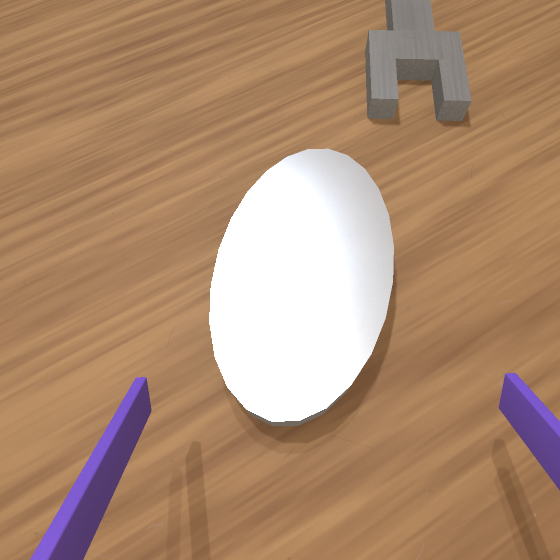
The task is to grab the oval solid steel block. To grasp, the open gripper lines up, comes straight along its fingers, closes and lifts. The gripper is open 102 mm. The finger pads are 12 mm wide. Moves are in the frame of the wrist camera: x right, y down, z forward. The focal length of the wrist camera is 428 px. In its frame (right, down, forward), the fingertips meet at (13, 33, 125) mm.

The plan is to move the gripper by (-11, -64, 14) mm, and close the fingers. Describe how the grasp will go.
The fingers miss it, and close on air.

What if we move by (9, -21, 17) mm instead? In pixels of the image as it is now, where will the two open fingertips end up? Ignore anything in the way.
(191, 318) and (499, 314)
